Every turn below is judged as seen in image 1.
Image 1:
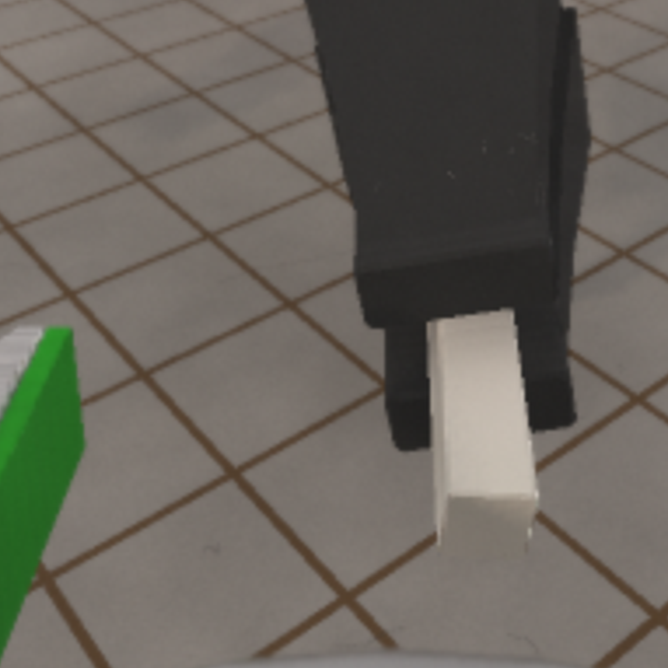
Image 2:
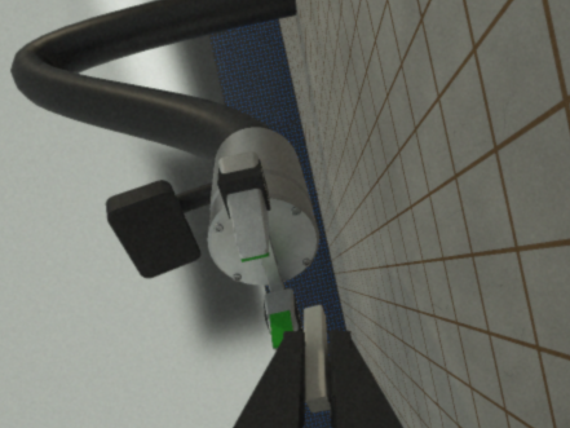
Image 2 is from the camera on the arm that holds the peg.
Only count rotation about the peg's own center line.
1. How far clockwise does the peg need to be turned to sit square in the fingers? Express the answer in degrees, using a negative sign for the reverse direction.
-16

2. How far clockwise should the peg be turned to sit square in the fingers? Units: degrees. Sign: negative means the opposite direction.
-16
